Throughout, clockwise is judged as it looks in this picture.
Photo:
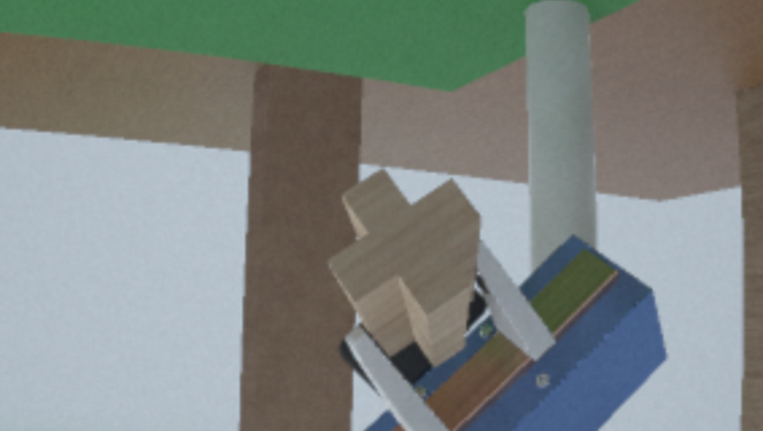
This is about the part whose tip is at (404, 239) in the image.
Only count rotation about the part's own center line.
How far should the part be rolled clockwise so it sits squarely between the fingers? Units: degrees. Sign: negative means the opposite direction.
-9
